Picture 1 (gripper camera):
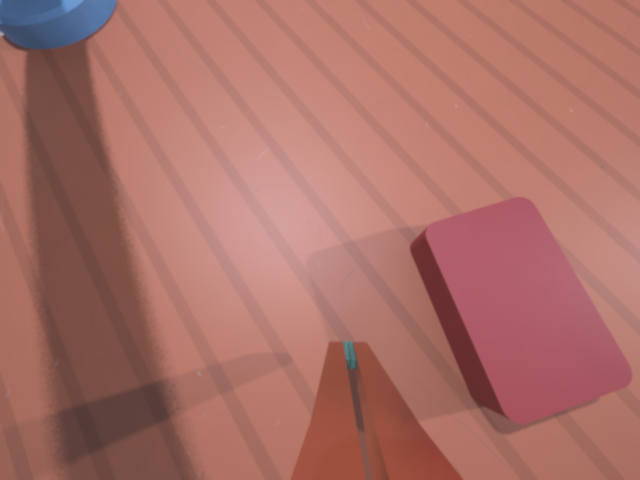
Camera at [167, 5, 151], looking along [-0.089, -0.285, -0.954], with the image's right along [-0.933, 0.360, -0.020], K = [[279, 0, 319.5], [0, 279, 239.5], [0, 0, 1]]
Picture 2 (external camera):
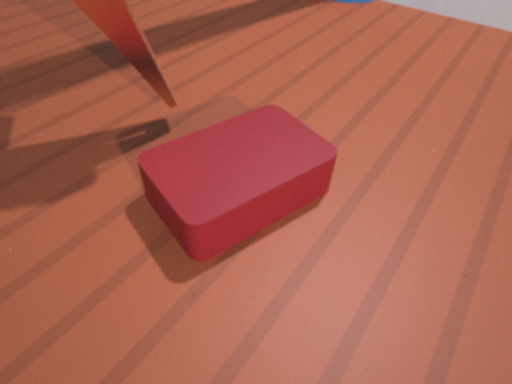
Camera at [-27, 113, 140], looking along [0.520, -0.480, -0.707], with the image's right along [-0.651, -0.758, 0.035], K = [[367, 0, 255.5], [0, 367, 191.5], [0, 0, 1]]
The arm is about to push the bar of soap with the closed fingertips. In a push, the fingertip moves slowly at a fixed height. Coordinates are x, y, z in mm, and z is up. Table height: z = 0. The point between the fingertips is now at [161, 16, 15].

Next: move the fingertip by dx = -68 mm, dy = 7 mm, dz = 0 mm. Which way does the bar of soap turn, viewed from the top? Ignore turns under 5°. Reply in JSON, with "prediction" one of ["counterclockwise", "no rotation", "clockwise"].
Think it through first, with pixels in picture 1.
The push goes from [347, 345] to [486, 305].
In picture 1, it goes mostly right.
The center of mass is at [502, 299].
The push's line passes through the center of mass.
Pushing right, through the center of mass, slides it with almost no turn.
Answer: {"prediction": "no rotation"}

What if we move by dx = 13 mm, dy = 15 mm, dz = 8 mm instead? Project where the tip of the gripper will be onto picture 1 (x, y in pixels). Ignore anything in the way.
[334, 395]

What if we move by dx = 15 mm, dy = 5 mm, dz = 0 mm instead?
[321, 370]

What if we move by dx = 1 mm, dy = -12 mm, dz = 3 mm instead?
[335, 320]
